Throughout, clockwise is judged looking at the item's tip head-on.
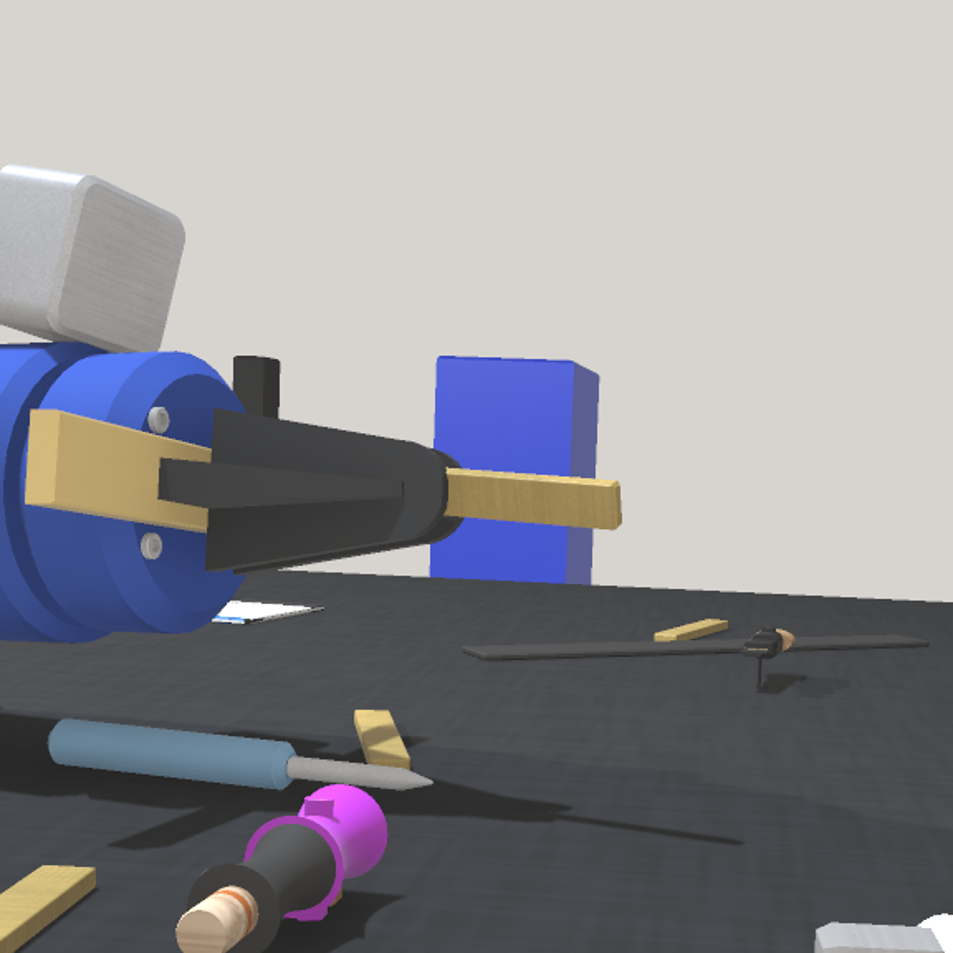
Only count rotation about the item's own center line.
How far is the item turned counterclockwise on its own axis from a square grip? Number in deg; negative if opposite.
25.1
